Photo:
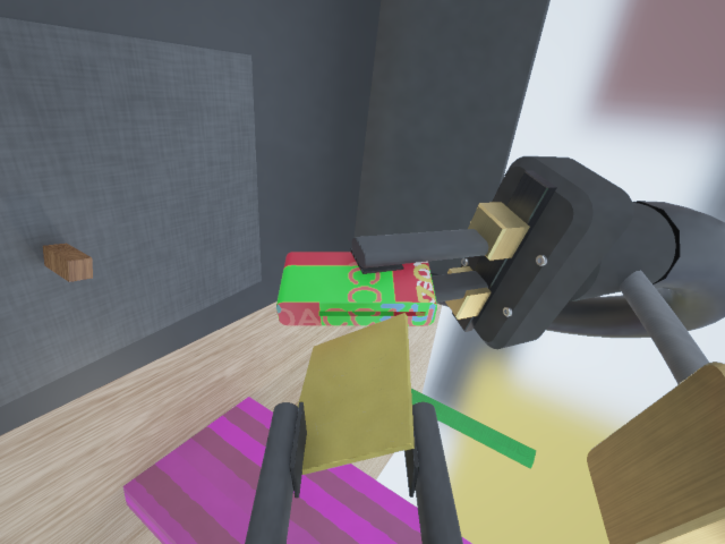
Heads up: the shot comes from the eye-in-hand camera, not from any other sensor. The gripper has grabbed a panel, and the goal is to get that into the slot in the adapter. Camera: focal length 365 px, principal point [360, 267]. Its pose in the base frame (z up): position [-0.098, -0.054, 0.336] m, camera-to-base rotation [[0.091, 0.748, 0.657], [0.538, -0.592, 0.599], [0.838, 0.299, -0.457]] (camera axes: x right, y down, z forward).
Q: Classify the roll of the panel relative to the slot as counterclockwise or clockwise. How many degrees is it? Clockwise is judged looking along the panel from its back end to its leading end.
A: 30° counterclockwise
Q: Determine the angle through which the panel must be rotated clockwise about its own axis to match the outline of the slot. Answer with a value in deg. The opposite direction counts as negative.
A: 30
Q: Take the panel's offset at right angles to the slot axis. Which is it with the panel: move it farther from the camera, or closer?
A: Move it closer to the camera, 5.9 mm.
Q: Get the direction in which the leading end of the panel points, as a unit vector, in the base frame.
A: [0.18, 0.86, -0.48]
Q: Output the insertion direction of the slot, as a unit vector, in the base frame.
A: [-0.05, 0.84, -0.54]
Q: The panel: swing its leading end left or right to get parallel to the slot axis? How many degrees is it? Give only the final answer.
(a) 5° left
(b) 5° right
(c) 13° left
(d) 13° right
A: a
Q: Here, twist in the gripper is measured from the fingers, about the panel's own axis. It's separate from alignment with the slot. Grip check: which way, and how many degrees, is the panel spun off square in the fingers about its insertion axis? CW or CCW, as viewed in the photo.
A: CCW 29°
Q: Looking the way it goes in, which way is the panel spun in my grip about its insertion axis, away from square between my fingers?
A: Counterclockwise
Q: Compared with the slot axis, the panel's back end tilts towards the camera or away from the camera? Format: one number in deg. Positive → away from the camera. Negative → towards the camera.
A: -13
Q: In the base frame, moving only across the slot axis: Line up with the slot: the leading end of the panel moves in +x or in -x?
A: -x
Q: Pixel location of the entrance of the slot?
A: [372, 313]
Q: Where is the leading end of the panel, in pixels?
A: [358, 332]
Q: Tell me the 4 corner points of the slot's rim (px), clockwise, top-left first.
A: [318, 311], [426, 311], [424, 316], [318, 316]
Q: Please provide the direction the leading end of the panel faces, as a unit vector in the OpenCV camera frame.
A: [0.08, -0.52, 0.85]
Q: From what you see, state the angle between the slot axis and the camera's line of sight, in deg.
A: 51
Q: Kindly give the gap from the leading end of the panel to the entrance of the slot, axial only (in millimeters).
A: 4.3
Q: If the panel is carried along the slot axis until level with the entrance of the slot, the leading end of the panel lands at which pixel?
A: [358, 323]
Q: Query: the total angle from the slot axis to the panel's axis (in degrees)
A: 14
